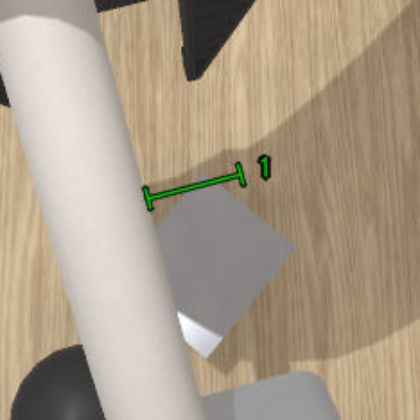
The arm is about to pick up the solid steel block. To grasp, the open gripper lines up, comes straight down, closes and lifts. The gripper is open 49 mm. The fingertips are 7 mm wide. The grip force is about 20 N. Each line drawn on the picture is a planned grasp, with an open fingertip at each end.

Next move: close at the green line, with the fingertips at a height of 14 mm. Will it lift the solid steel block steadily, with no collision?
No.
